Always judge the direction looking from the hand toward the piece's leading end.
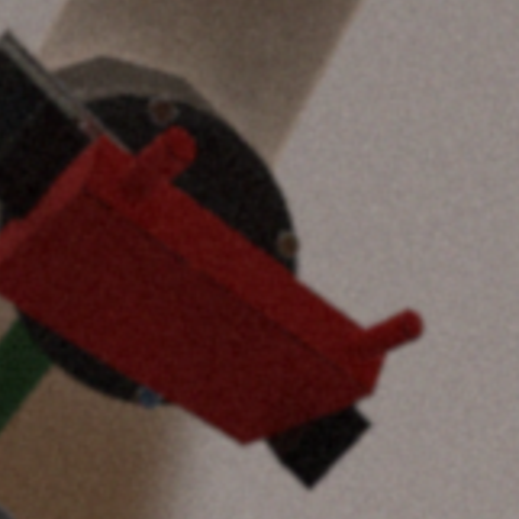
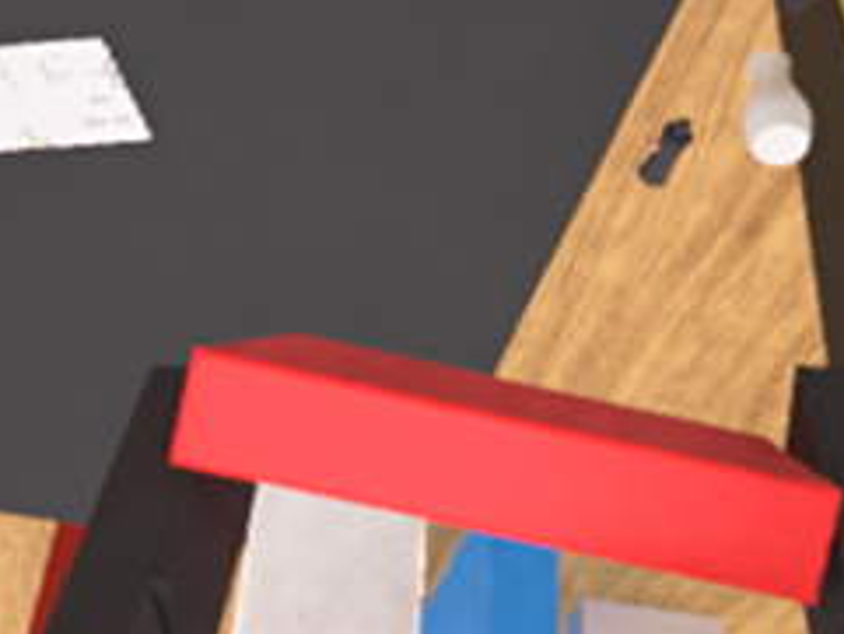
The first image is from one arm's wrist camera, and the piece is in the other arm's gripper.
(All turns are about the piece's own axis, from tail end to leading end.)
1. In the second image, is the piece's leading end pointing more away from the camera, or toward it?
away

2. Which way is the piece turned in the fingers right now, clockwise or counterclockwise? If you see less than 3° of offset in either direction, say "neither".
clockwise
